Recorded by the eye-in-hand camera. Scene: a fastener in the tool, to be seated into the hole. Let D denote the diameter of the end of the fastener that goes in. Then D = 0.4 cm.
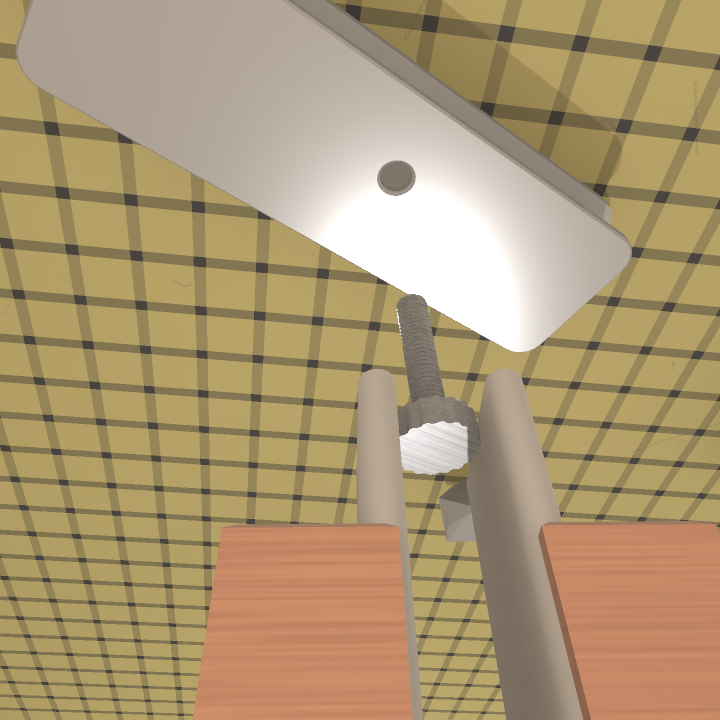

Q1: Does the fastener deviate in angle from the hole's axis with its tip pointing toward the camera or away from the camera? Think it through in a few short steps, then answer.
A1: Tip at [411, 304]
20 mm back along its center line: [433, 428]
If it were straight, that would be at [425, 417]
The difference has a component of 12.5 px away from the camera
At about 6.33 px/mm, that's 12.5 / 6.33 = 2.0 mm
Its tail end leans asin(2.0 / 20) = 6° that way, so its tip points toward the camera
Answer: Toward

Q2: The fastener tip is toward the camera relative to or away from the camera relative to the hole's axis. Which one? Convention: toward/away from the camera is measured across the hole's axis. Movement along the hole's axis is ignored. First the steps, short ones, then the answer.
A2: Tip at [411, 304], hole at [396, 178]
Gap along the axis ≈ 36.5 mm
Pushed straight in, it lands at [394, 172]
Its miss has a component of 5.7 px toward the camera
Scale that way ≈ 5.47 px/mm
Offset = 5.7 / 5.47 = 1.0 mm
Answer: Toward

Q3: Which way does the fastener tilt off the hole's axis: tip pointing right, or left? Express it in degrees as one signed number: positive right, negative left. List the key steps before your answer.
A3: Tip at [411, 304]
20 mm back along its center line: [433, 428]
If it were straight, that would be at [425, 417]
The difference has a component of 6.3 px right
At about 9.31 px/mm, that's 6.3 / 9.31 = 0.7 mm
Its tail end leans asin(0.7 / 20) = 2° that way, so its tip points left
Answer: -2
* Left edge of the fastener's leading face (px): [395, 306]
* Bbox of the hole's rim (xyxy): [380, 163, 412, 193]
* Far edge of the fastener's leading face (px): [412, 315]
